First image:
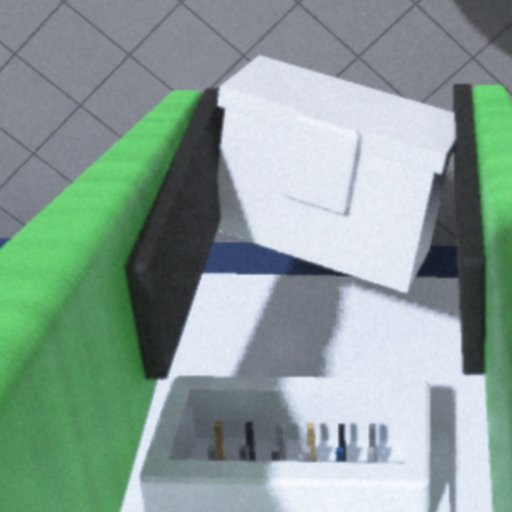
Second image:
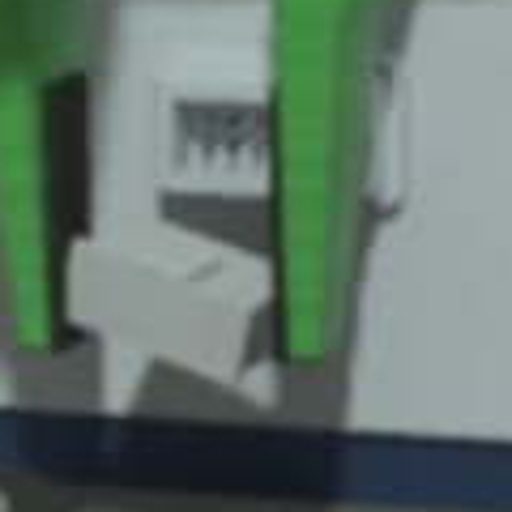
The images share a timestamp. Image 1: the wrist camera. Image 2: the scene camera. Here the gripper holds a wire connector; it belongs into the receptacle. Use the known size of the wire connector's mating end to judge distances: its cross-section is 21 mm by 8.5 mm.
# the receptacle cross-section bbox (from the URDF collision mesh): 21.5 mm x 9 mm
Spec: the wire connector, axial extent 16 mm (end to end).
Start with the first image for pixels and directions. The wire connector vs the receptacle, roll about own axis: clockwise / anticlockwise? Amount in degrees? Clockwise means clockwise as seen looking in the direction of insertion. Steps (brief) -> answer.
Across its leading end, its midline runs from [229, 210] to [417, 272]
Matched to the receptacle, that would run from [220, 224] to [421, 257]
So it's rolled about 15° clockwise
Final answer: Clockwise, 15°

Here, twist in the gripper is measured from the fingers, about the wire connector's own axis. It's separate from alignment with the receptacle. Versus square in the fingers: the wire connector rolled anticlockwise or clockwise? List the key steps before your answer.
Across its leading end, its midline runs from [229, 210] to [417, 272]
Square in the fingers, that would run from [220, 224] to [421, 257]
So it's rolled about 15° clockwise
Final answer: Clockwise

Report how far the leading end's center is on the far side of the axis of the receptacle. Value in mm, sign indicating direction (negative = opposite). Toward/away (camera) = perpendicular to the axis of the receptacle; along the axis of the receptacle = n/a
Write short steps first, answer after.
The first image: leading end at [321, 241], receptacle at [292, 424]
The second image: leading end at [220, 280], receptacle at [260, 140]
Let g be the gap along the axis, d the offset away from the first image's camera, and s the offset to the right in the first image
s ≈ 3.7 mm
In the first image it looks 17.5 mm out along the axis: 0.71 g + 0.7 d - 0.02 s = 17.5
In the second image it looks 11.3 mm across the axis (down is positive): 0.92 d - 0.39 s = 11.3
Solving: g = 11.1 mm, d = 13.9 mm
Final answer: 13.9

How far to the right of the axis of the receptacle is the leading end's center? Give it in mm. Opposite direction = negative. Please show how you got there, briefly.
Leading end at [321, 241], receptacle at [292, 424]
Gap along the axis ≈ 11.1 mm
Pushed straight in, it lands at [324, 326]
Its miss has a component of 36.6 px to the right
Scale that way ≈ 9.94 px/mm
Offset = 36.6 / 9.94 = 3.7 mm
Final answer: 3.7

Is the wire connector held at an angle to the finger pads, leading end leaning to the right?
No

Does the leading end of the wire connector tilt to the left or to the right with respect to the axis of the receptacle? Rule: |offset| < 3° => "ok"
Left

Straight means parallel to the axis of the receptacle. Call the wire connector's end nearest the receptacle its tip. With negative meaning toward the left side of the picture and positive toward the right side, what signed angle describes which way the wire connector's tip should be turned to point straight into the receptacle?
+10°
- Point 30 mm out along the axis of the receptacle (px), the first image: [277, 150]
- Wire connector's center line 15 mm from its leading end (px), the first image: [344, 113]
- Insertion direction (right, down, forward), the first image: [-0.02, 0.91, 0.42]
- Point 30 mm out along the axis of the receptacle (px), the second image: [180, 187]
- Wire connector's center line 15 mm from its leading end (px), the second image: [158, 311]
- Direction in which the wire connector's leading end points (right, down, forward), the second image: [0.45, -0.25, 0.86]
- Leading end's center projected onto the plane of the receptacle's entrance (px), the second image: [249, 260]

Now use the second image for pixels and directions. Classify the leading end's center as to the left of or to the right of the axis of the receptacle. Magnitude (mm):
Left, 1.4 mm

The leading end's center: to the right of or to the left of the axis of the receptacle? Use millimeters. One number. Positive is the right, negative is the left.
-1.4
